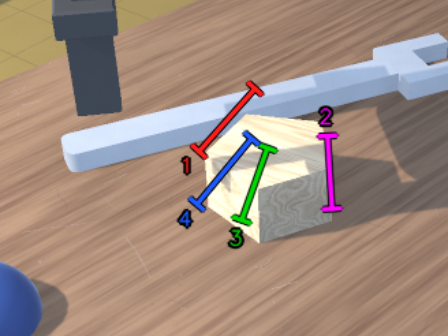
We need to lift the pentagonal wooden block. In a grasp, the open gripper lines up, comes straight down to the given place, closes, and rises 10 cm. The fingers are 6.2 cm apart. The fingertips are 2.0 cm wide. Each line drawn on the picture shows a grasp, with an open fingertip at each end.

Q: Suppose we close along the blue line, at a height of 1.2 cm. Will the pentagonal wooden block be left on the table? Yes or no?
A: No
